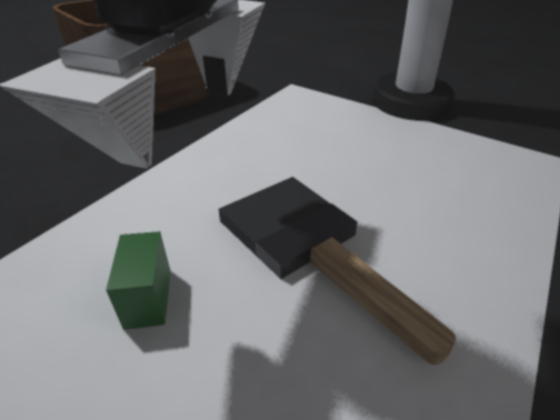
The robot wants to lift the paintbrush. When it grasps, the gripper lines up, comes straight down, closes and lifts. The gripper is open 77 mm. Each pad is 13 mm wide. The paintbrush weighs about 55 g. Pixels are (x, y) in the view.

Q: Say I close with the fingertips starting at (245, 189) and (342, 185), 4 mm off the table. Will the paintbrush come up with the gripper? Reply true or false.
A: false
